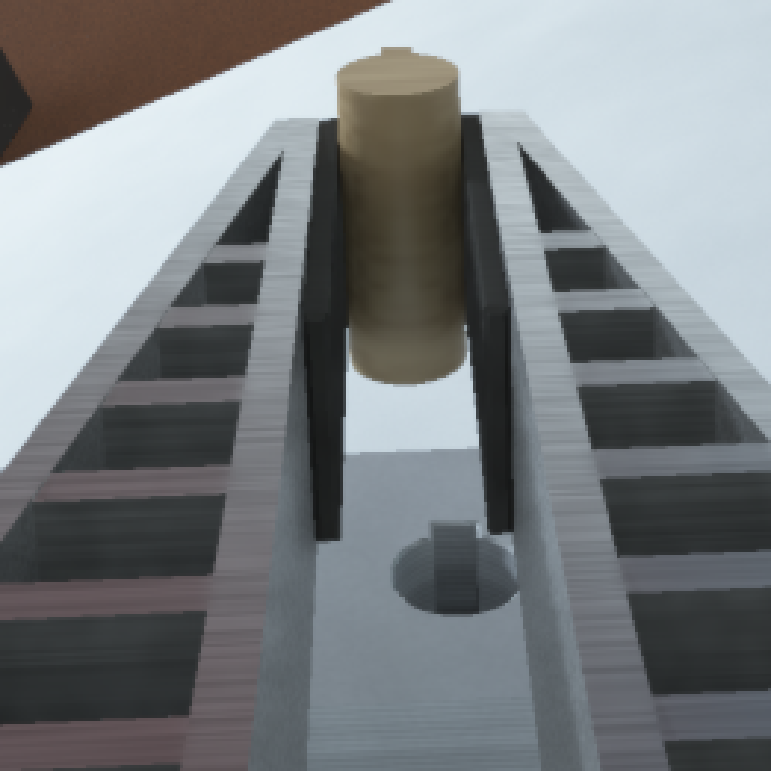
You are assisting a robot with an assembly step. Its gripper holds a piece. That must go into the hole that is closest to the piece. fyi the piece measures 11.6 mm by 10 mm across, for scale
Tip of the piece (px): (407, 355)
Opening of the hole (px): (457, 572)
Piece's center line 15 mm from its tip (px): (401, 193)
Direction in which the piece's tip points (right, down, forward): [0.03, 0.95, 0.30]
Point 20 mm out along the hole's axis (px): (452, 369)
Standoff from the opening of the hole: 20.2 mm
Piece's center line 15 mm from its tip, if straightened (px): (401, 193)
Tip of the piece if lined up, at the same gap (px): (452, 367)
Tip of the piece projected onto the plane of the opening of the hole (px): (415, 557)
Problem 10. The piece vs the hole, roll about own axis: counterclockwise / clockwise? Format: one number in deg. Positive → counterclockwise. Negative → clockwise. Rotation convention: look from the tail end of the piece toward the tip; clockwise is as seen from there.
0.0
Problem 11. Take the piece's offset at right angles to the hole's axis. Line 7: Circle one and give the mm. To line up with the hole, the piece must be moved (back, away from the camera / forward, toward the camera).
Forward, toward the camera, 2.3 mm
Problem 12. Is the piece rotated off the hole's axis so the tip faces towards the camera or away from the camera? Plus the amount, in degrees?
0.0°
